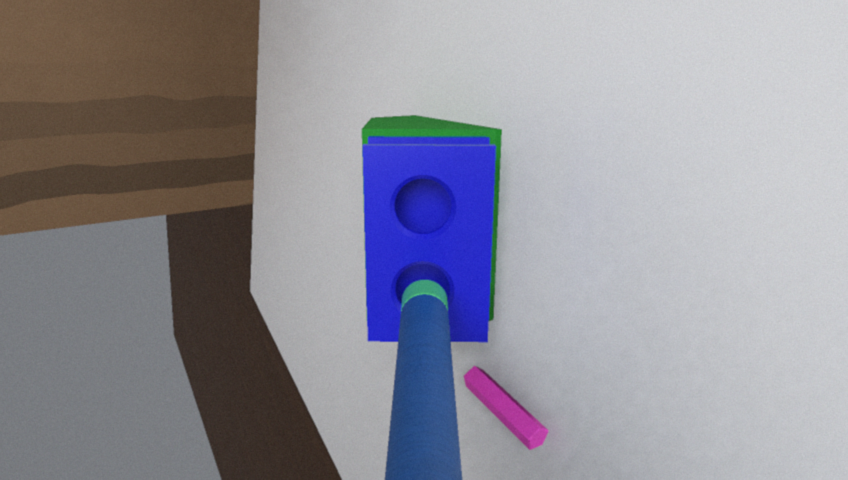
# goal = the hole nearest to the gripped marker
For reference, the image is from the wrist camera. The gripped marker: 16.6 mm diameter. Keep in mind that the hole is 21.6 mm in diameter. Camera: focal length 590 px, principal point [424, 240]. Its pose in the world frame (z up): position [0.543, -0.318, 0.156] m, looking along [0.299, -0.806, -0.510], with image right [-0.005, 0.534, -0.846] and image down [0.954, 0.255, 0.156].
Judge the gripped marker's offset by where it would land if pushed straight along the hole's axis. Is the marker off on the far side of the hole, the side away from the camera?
No

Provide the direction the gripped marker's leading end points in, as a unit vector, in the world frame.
[0.00, -0.84, -0.54]

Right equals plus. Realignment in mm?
-0.8 mm

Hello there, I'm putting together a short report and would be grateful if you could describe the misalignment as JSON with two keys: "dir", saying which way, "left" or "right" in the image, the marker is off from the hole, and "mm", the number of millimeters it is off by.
{"dir": "right", "mm": 0.8}

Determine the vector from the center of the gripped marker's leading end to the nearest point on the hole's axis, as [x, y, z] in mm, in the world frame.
[1.8, -0.4, 0.7]

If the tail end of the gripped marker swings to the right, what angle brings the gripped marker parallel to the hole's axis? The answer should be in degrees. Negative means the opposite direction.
0
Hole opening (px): [422, 291]
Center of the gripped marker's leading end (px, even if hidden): [424, 299]
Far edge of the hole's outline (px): [422, 316]
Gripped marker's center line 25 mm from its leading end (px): [424, 329]
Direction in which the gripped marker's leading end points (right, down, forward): [0.00, -0.30, 0.95]
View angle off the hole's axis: 22°
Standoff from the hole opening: 12.6 mm
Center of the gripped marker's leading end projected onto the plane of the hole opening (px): [424, 287]
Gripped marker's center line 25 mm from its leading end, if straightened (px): [424, 329]
